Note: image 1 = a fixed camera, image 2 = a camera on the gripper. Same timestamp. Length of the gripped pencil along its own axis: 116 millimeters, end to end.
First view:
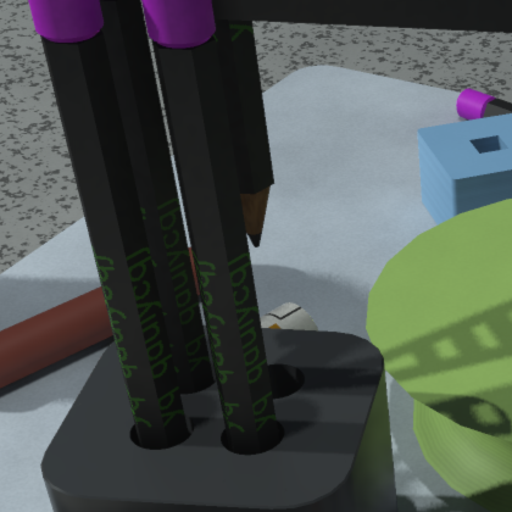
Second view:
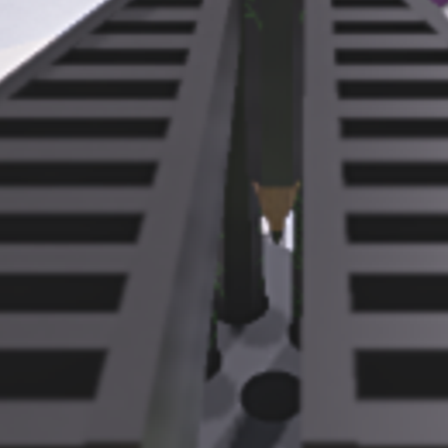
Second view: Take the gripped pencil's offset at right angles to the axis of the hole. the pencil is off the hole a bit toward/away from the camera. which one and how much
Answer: toward, 0.6 mm
